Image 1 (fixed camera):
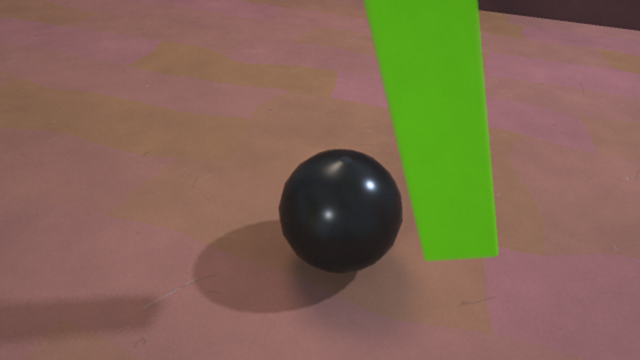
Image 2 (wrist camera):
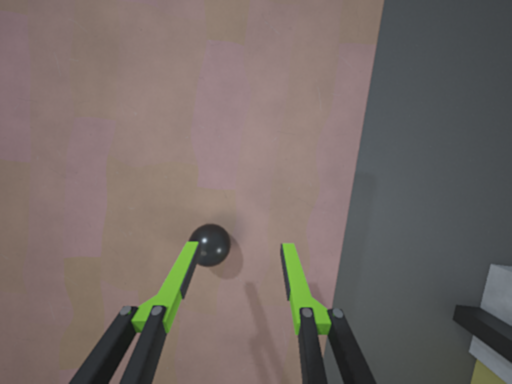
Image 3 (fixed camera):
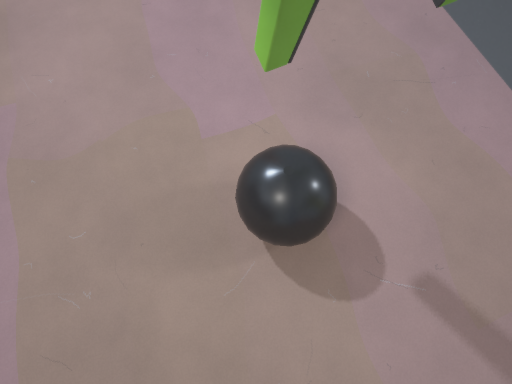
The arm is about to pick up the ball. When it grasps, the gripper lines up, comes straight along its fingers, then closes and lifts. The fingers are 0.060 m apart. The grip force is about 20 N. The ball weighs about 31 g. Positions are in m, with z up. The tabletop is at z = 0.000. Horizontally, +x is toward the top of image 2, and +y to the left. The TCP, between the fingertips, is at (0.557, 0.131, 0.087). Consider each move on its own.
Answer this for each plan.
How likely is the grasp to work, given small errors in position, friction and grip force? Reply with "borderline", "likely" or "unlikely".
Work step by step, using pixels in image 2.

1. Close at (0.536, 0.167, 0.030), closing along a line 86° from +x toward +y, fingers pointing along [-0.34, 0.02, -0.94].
Open fingertips: (182, 243) and (239, 247)
Their height above the table: 0.030 m
Way in: clear.
The fingers overlap it by 0.016 m from their tips.
Width at the pads: 0.043 m
Once gripped, the pads press on it about 25° from head-on.
Weight: about 31 g
Center of mass: (209, 244)
The pads can hold that.
Answer: likely

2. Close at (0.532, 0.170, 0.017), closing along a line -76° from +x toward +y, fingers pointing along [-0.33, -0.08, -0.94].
Open fingertips: (185, 251) and (236, 238)
Their height above the table: 0.017 m
Way in: clear.
The fingers overlap it by 0.030 m from their tips.
Width at the pads: 0.046 m
Once gripped, the pads press on it head-on.
Weight: about 31 g
Center of mass: (209, 244)
The pads can hold that.
Answer: likely

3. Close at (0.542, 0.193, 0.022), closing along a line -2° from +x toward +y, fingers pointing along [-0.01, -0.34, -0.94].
Open fingertips: (189, 263) and (189, 210)
Their height above the table: 0.022 m
Way in: clear.
The fingers overlap it by 0.008 m from their tips.
They only catch its edge, so the first finger pushes it aside.
Answer: unlikely
